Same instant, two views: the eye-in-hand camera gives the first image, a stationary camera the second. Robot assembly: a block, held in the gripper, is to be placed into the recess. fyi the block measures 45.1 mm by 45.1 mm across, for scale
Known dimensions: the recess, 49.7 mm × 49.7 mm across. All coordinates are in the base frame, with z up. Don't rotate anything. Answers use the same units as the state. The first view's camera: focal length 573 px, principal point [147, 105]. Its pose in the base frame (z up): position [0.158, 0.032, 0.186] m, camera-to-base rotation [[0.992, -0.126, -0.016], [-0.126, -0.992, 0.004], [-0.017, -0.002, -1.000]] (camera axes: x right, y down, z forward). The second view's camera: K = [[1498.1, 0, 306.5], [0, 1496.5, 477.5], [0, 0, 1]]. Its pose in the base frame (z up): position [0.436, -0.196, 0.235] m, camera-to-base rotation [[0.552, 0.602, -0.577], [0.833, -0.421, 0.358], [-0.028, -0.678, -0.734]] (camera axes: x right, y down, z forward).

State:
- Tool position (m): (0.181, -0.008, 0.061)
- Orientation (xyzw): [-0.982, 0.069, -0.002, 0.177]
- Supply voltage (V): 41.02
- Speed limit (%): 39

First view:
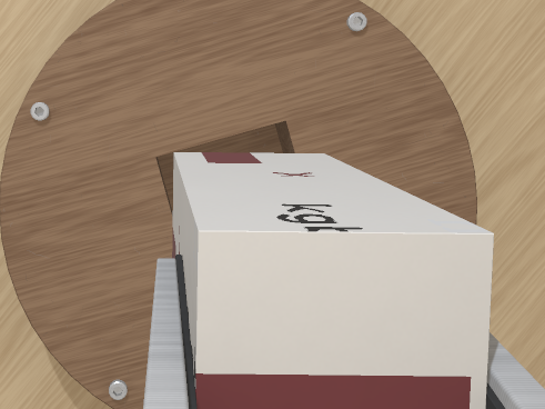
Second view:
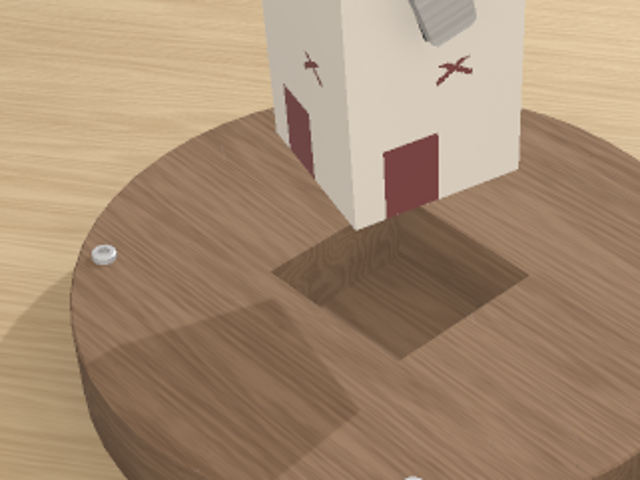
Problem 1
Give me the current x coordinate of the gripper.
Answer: 0.181 m

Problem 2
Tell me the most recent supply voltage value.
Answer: 41.02 V

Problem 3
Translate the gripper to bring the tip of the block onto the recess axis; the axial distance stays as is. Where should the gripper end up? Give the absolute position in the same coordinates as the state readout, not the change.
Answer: (0.184, -0.008, 0.061)

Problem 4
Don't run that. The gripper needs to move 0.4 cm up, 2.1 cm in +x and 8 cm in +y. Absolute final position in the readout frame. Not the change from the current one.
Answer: (0.202, 0.072, 0.065)
